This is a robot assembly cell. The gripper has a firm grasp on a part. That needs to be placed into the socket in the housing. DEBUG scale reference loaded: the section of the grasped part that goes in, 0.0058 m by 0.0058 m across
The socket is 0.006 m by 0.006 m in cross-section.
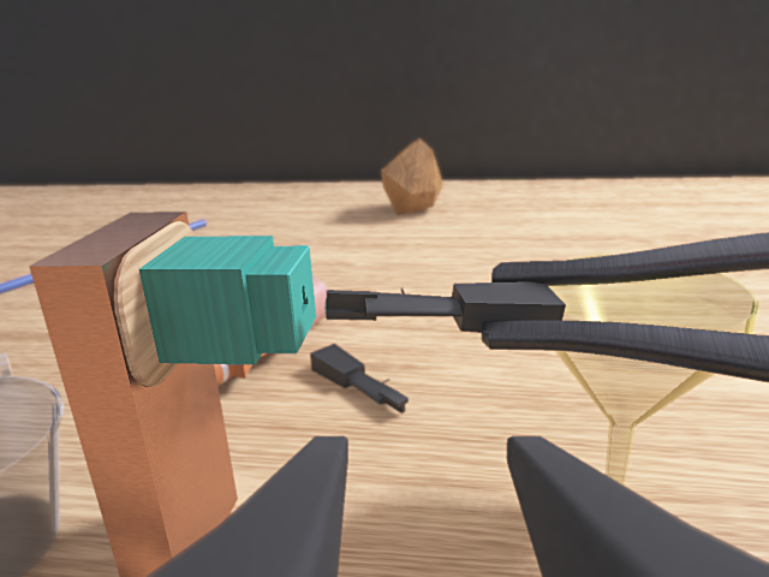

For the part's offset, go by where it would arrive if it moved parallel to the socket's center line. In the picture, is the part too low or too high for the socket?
It's too low in the picture.
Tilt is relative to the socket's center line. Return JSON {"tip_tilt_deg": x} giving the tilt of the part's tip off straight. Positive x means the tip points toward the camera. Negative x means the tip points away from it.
{"tip_tilt_deg": 17}
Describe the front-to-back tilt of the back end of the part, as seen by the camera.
Leaning away from the camera
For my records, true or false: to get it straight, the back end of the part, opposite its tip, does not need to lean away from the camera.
True
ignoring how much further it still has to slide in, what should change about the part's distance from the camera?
make it farther
